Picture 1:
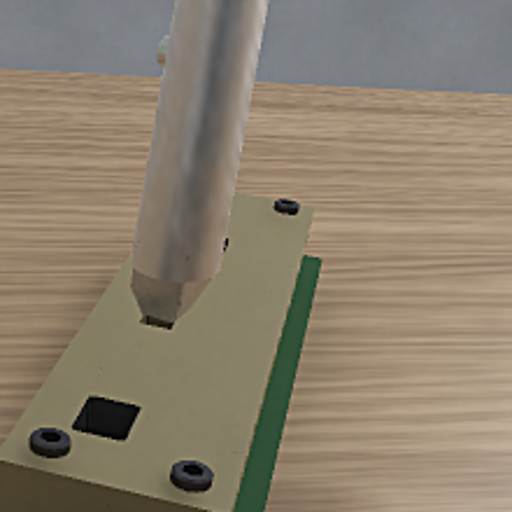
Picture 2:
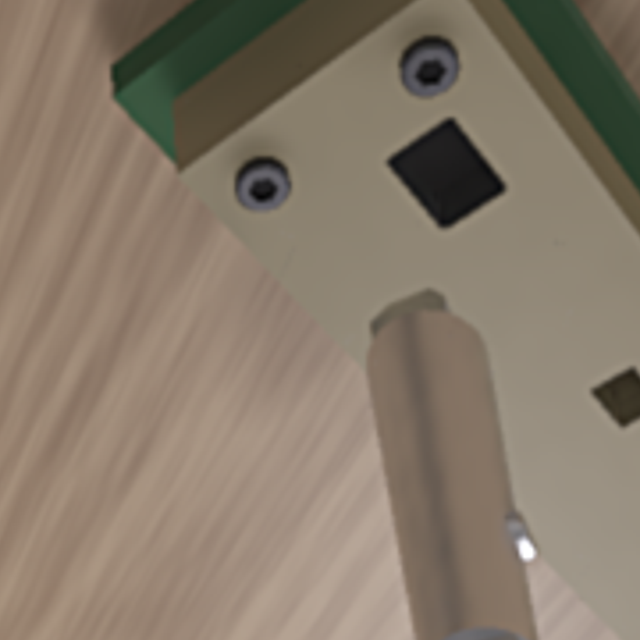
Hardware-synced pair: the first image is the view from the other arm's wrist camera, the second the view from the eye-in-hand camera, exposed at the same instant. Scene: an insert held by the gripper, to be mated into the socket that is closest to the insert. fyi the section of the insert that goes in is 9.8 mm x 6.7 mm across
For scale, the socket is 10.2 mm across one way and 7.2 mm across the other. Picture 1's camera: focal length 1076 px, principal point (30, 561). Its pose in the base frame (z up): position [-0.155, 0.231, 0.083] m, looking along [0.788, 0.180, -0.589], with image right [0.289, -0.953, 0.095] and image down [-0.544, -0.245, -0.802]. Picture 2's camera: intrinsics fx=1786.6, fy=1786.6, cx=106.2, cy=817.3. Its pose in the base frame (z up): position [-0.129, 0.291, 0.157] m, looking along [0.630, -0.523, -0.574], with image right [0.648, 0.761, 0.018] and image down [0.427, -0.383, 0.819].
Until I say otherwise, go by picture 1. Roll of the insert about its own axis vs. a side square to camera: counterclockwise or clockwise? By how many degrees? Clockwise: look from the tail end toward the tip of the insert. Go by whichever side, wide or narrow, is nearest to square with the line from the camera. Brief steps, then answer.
Across its tip, its midline runs from (151, 305) to (182, 315)
Square to the camera, that would run from (149, 307) to (183, 313)
So it's rolled about 20° clockwise
Answer: clockwise, 20°

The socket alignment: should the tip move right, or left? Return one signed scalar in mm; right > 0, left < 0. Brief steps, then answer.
Tip at (166, 310), socket at (106, 417)
Gap along the axis ≈ 15.8 mm
Pushed straight in, it lands at (146, 426)
Its miss has a component of 40.1 px right
Scale that way ≈ 7.76 px/mm
Offset = 40.1 / 7.76 = 5.2 mm
Answer: -5.2

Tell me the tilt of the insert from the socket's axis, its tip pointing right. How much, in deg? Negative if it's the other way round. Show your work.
Tip at (166, 310)
30 mm back along its center line: (215, 37)
If it were straight, that would be at (215, 37)
The difference has a component of 0.3 px left
At about 9.69 px/mm, that's 0.3 / 9.69 = 0.0 mm
Its tail end leans asin(0.0 / 30) = 0° that way
Answer: 0

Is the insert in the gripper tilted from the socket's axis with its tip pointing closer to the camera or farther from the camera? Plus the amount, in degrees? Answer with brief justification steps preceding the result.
If it were straight, the insert would be seen about 68° from end-on
It's seen about 68° from end-on
Its tail end leans 68 - 68 = 0°
Answer: 0°

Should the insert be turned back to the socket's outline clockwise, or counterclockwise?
counterclockwise

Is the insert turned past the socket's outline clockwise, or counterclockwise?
clockwise

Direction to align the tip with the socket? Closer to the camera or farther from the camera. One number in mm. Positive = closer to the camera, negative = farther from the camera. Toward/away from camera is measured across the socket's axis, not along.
-0.7

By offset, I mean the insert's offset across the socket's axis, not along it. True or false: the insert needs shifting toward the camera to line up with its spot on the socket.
False

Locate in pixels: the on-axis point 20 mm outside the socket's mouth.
(129, 268)

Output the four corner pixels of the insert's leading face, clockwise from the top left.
(140, 313), (161, 297), (192, 307), (172, 323)

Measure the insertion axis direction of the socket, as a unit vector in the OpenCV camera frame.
[-0.09, 0.80, 0.59]

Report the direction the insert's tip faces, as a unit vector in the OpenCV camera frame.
[-0.09, 0.80, 0.59]

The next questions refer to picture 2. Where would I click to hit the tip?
(419, 321)

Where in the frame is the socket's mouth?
(447, 175)

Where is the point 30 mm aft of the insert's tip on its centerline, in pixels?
(464, 575)

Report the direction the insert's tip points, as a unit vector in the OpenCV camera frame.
[-0.02, -0.82, 0.58]

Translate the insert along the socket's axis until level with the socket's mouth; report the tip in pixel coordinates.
(399, 208)
